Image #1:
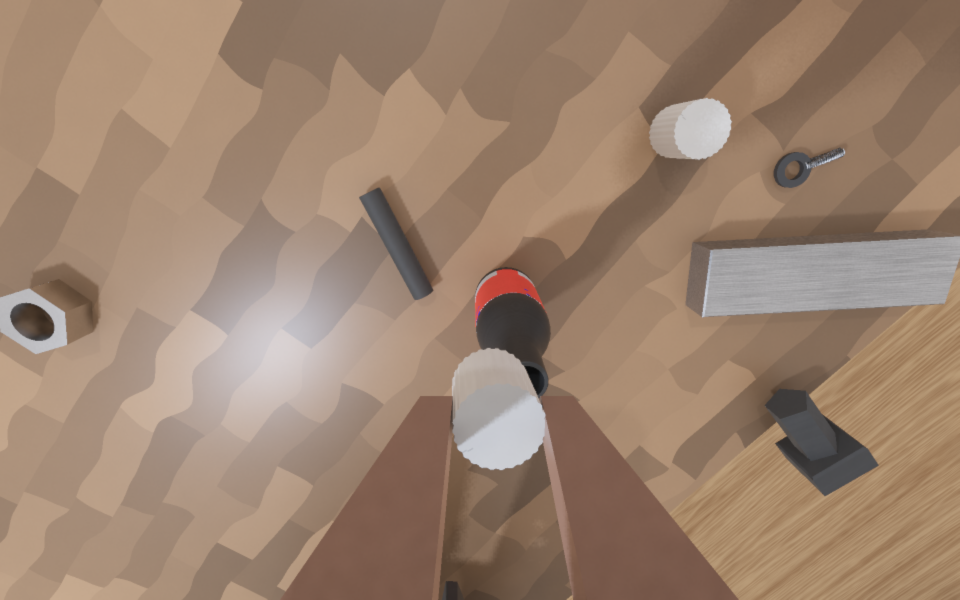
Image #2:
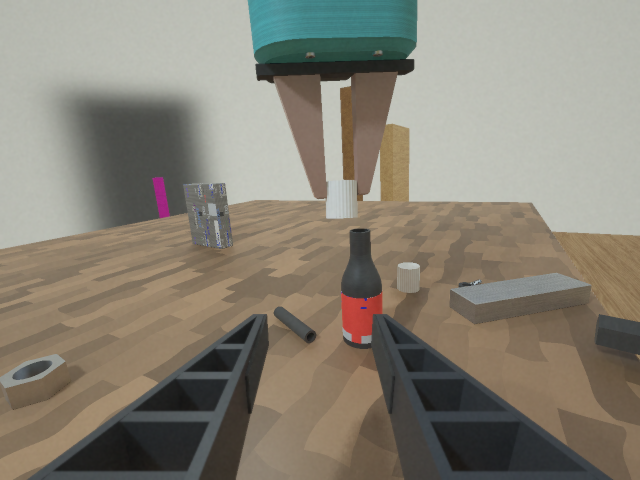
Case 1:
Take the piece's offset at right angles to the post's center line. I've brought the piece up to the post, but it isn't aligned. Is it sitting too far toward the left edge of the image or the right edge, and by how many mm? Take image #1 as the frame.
The left edge, 9.3 mm
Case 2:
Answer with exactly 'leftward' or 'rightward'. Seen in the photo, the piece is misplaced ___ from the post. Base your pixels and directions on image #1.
leftward
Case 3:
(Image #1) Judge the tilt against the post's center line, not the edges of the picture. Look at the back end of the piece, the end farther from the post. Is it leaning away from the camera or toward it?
Toward it
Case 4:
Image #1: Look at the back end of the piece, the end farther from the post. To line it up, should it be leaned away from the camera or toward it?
Away
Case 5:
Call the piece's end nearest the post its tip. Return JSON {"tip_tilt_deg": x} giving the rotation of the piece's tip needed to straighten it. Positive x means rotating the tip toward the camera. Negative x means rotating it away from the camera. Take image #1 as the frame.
{"tip_tilt_deg": 6.6}
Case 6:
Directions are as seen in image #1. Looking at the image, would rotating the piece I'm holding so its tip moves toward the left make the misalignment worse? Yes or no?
Yes
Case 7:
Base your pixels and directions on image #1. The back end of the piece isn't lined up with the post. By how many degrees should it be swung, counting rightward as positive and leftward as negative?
-3.6°
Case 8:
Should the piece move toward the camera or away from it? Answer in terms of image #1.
away
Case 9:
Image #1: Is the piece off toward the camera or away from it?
toward
